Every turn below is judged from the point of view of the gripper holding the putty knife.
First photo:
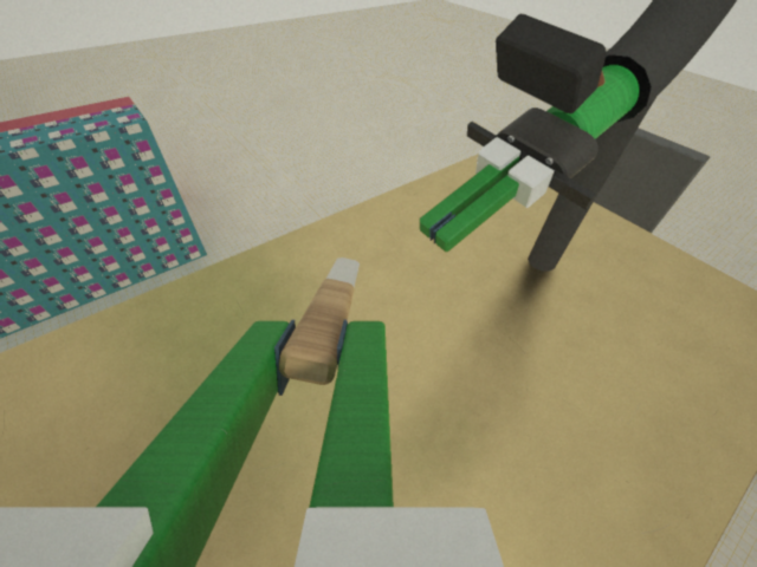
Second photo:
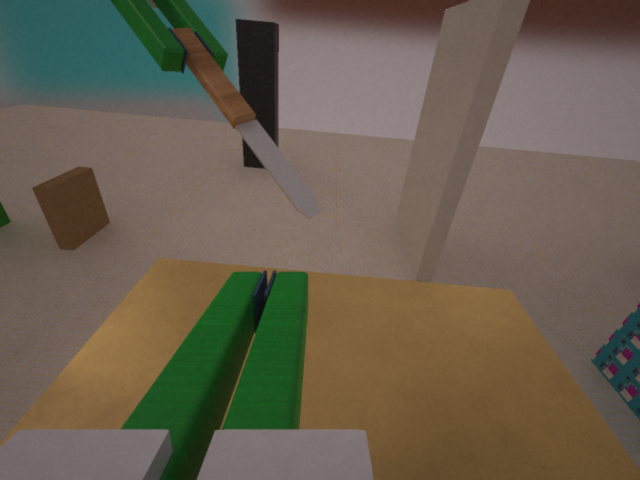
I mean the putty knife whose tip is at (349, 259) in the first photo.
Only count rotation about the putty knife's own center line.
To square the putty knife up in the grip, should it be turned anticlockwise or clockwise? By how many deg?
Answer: 13.3° anticlockwise

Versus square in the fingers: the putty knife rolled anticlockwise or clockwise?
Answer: Clockwise
